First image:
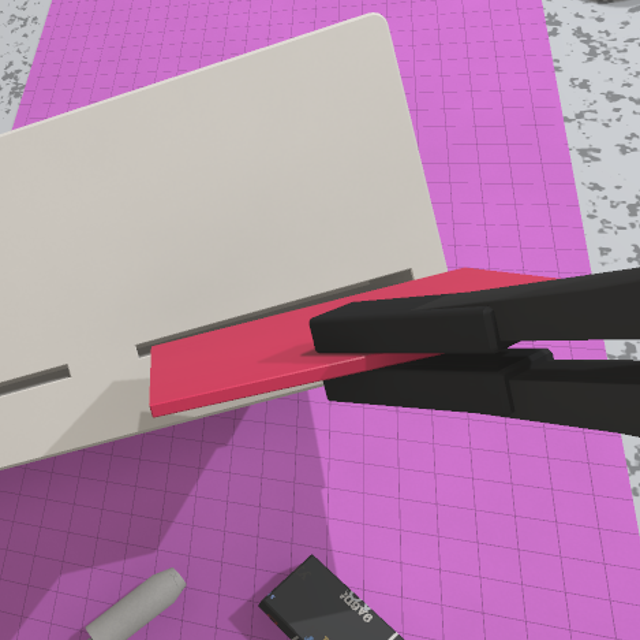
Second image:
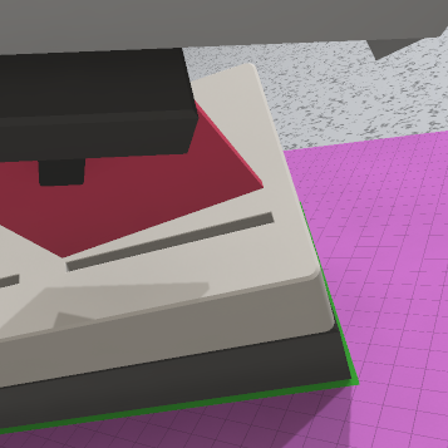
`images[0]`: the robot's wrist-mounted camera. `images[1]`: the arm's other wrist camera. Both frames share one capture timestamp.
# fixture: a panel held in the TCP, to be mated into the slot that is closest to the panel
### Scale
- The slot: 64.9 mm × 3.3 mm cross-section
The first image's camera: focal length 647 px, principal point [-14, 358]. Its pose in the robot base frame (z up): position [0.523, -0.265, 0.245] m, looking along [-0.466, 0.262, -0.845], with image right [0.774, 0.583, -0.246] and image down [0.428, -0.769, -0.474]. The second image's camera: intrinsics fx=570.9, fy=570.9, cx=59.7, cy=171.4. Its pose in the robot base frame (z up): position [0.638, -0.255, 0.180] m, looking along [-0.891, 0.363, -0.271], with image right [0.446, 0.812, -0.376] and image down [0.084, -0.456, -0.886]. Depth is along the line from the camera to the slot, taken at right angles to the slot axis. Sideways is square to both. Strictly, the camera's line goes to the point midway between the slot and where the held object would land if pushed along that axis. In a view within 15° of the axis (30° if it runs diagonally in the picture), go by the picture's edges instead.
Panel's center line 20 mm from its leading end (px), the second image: [117, 196]
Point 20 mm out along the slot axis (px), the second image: [140, 213]
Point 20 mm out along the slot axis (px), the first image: [303, 317]
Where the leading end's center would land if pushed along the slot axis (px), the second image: [167, 242]
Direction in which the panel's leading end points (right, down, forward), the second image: [0.58, 0.42, 0.70]
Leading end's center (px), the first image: [298, 314]
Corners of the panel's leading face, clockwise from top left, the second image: [63, 251], [259, 182], [261, 189], [64, 257]

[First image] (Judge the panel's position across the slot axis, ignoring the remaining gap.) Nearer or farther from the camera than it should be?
farther

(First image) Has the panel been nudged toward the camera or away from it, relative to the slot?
Away from it
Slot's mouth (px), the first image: [271, 314]
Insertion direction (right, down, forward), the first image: [0.10, -0.10, 0.99]
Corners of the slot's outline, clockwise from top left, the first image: [135, 345], [410, 268], [414, 282], [139, 358]
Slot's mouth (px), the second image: [162, 243]
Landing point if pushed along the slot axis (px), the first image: [278, 312]

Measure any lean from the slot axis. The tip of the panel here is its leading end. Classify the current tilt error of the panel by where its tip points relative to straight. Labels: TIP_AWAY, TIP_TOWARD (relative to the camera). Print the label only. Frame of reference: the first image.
TIP_AWAY

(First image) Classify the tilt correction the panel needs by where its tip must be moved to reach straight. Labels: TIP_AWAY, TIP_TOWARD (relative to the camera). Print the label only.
TIP_TOWARD

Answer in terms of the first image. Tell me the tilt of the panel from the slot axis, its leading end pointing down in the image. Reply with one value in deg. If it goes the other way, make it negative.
-6

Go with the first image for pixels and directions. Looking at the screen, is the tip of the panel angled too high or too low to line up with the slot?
Too high
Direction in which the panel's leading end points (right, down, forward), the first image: [0.25, -0.19, 0.95]
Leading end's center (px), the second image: [153, 223]
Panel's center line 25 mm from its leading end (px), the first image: [327, 330]
